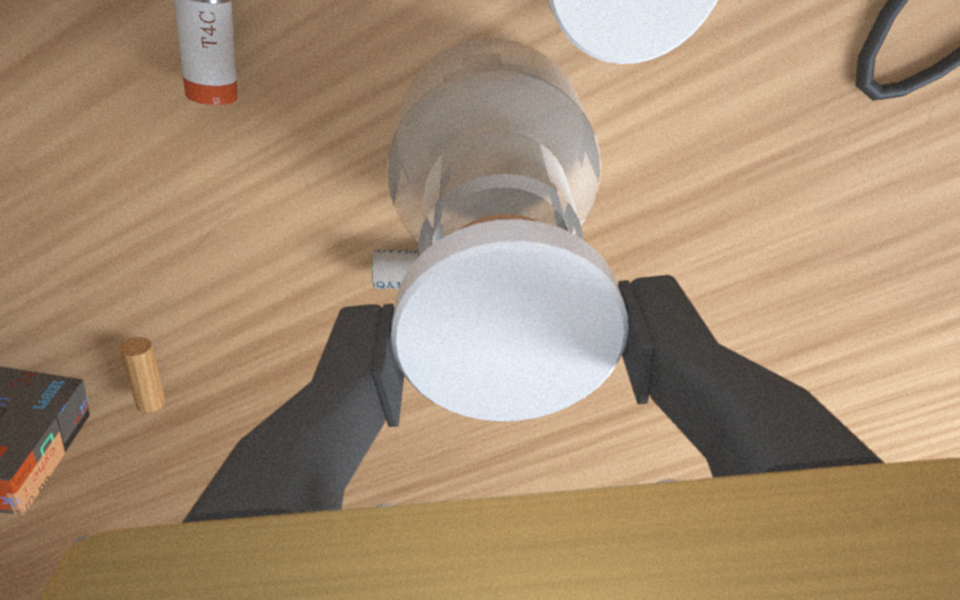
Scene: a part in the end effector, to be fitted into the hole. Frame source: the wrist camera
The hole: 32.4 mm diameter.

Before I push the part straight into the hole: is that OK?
Yes. It's lined up and straight, so guide it straight in.
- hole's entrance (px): (501, 250)
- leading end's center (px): (502, 271)
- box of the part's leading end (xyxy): [437, 213, 567, 321]
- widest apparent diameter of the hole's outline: 138 px
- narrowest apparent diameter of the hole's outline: 116 px
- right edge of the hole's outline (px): (569, 243)
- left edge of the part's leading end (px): (438, 277)
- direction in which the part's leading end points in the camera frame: [-0.03, -0.61, 0.79]
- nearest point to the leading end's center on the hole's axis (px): (503, 271)
